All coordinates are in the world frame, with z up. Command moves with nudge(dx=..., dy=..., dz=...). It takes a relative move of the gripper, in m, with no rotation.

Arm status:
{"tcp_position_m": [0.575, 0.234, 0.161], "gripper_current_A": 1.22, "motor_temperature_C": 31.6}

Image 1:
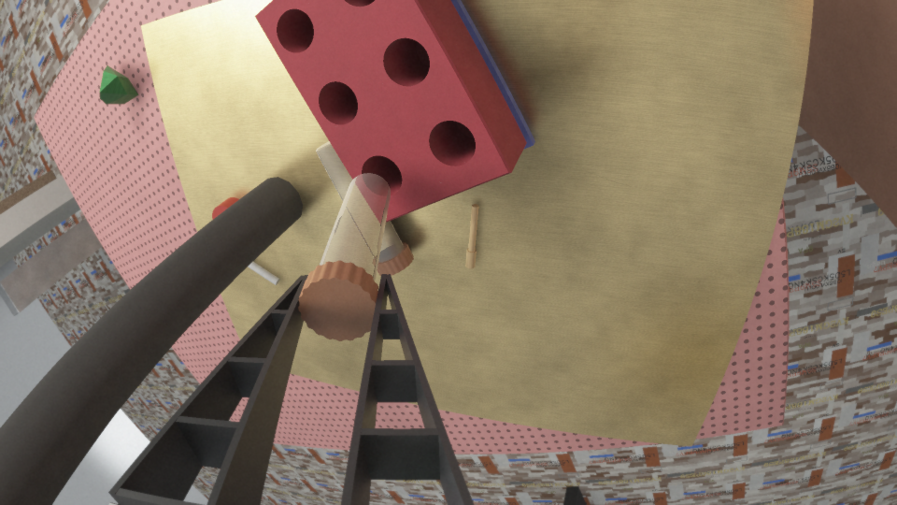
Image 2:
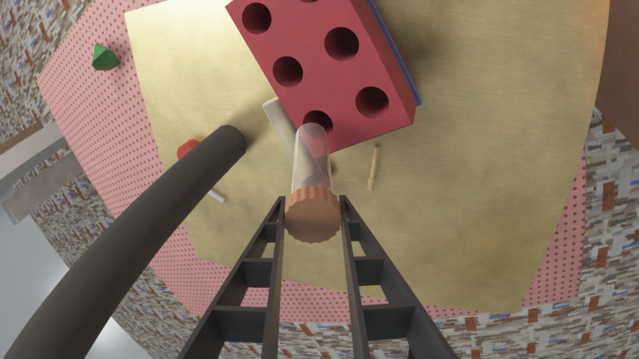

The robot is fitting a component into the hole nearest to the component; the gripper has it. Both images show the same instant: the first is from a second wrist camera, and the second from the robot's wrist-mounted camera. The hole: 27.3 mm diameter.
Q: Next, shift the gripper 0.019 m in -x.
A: nudge(dx=-0.019, dy=0.000, dz=0.000)

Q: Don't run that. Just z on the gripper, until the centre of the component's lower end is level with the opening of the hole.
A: nudge(dx=0.000, dy=0.000, dz=-0.017)
